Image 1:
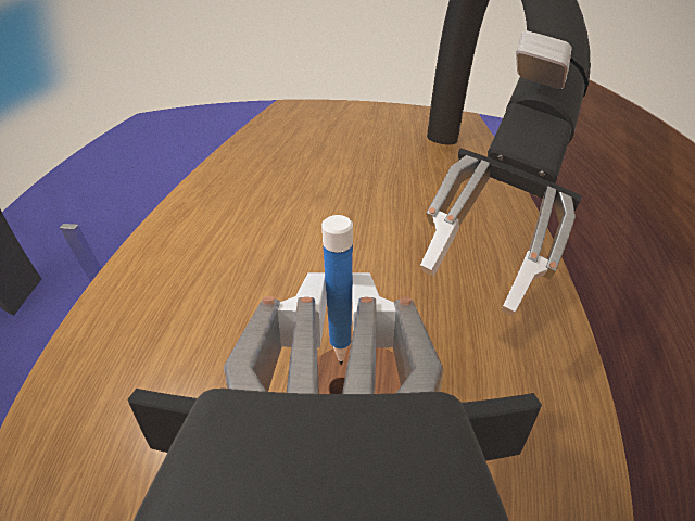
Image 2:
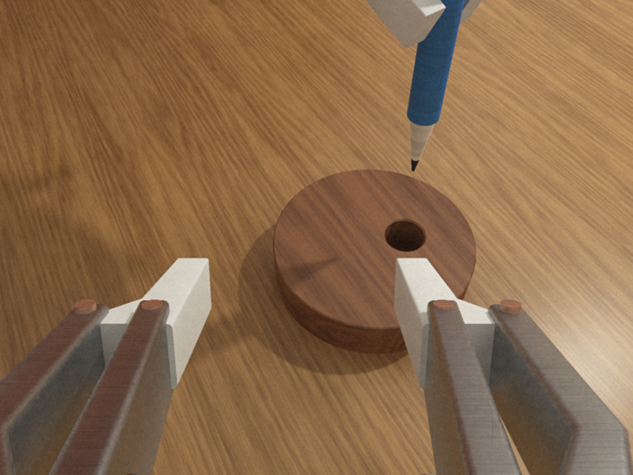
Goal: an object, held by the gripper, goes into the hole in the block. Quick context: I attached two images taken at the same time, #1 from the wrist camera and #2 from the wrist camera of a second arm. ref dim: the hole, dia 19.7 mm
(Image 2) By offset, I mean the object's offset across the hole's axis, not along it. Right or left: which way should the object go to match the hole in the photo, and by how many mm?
Right, 2 mm

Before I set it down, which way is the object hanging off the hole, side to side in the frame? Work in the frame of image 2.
Left

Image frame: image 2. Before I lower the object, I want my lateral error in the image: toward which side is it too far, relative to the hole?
The left.

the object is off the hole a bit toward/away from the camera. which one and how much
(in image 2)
away, 2 mm
